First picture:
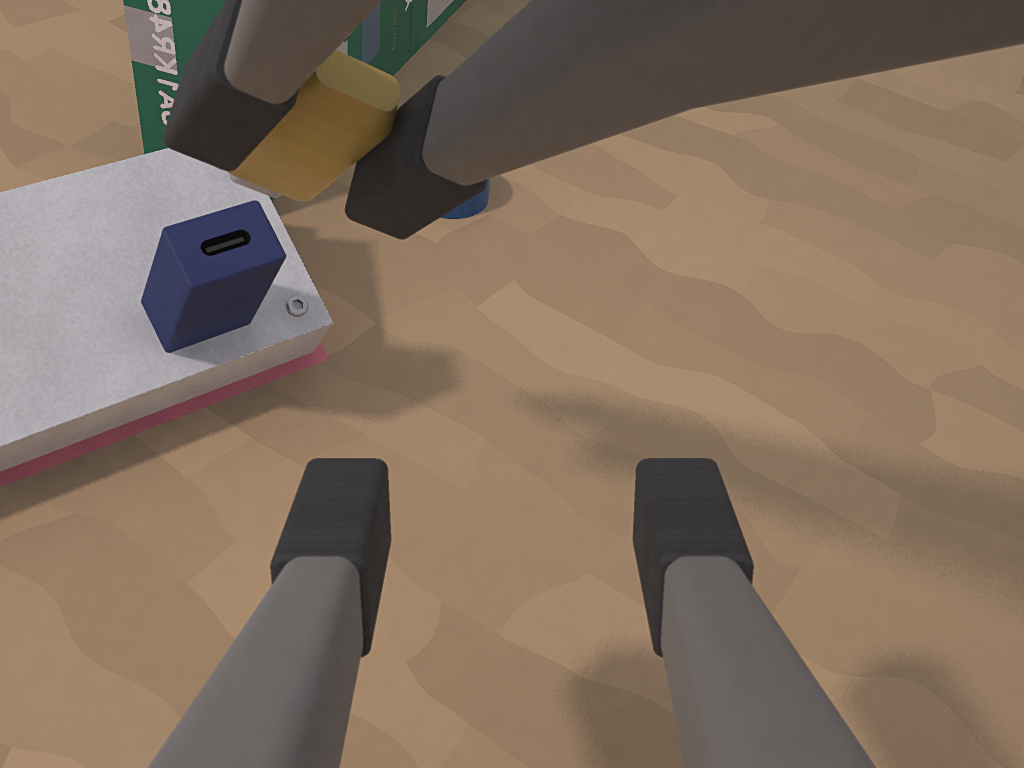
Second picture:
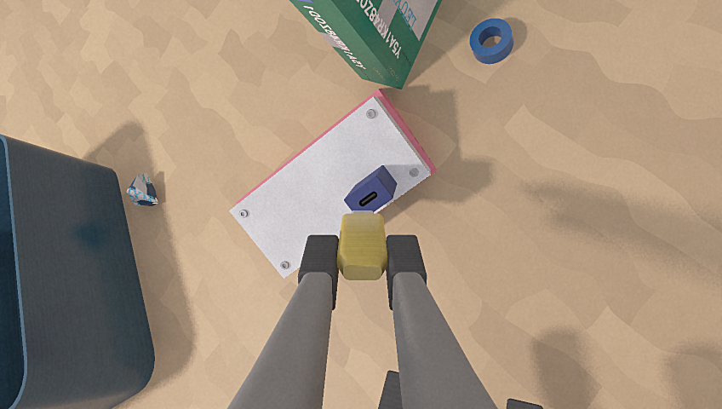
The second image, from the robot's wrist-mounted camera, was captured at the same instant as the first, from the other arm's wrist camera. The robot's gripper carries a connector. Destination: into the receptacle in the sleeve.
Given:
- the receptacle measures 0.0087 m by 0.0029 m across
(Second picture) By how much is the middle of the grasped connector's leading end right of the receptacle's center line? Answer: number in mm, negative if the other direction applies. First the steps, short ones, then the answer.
Tip at (362, 213), receptacle at (368, 199)
Gap along the axis ≈ 21.6 mm
Pushed straight in, it lands at (369, 199)
Its miss has a component of 1.3 px right
Scale that way ≈ 2.44 px/mm
Offset = 1.3 / 2.44 = 0.5 mm
Answer: 0.5
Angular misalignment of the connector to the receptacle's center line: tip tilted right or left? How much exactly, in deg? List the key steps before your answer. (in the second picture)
Tip at (362, 213)
30 mm back along its center line: (362, 253)
If it were straight, that would be at (348, 239)
The difference has a component of 13.2 px right
At about 3.36 px/mm, that's 13.2 / 3.36 = 3.9 mm
Its rear end leans asin(3.9 / 30) = 7° that way, so its tip points left
Answer: Left, 7°
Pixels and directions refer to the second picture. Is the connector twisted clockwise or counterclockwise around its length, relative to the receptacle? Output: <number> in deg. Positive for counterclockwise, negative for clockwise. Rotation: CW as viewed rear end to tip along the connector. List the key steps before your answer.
Across its tip, its midline runs from (350, 213) to (373, 213)
Matched to the receptacle, that would run from (353, 219) to (371, 206)
So it's rolled about 38° clockwise
Answer: -38
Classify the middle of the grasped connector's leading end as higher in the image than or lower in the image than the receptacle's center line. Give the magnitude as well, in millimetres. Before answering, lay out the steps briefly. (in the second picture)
Tip at (362, 213), receptacle at (368, 199)
Gap along the axis ≈ 21.6 mm
Pushed straight in, it lands at (369, 199)
Its miss has a component of 0.9 px down in the image
Scale that way ≈ 2.4 px/mm
Offset = 0.9 / 2.4 = 0.4 mm
Answer: Lower, 0.4 mm
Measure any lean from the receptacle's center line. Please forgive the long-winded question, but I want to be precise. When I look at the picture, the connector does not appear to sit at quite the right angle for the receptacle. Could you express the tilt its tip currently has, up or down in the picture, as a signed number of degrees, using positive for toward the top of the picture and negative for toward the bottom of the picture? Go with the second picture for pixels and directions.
+9°
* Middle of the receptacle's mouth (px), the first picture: (226, 242)
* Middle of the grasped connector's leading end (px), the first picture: (255, 183)
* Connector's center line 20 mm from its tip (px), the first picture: (300, 138)
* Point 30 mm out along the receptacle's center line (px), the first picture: (264, 151)
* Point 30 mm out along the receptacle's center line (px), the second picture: (357, 218)
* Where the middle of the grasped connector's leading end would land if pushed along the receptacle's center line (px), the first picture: (228, 245)
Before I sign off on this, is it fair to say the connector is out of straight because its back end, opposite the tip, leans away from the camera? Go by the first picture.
No
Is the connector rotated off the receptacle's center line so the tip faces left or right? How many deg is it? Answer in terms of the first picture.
Left, 9°
